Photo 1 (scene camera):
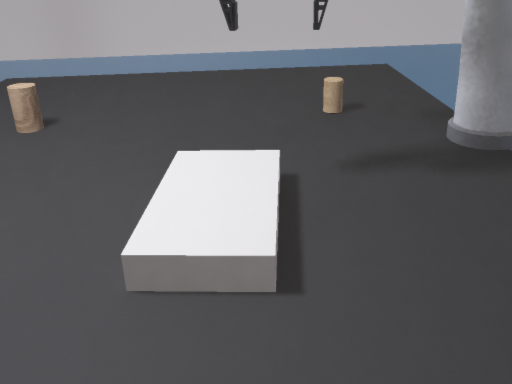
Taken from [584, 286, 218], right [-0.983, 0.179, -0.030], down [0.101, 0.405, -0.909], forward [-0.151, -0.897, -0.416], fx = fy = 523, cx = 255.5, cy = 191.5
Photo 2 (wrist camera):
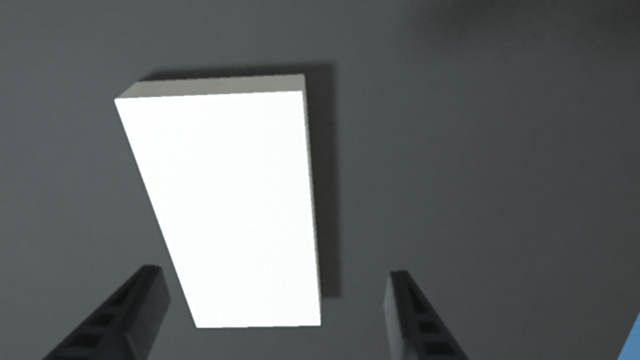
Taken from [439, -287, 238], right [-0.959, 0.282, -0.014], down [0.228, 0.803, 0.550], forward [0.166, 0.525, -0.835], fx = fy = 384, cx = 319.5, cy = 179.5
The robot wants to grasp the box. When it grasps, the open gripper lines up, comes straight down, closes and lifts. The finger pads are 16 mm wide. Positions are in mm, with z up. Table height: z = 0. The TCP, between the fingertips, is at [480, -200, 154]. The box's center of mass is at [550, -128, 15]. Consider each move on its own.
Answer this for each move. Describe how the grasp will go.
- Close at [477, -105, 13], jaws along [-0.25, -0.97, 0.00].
The fingers miss it, and close on air.
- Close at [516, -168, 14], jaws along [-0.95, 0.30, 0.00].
A finger hits the box on the way in.
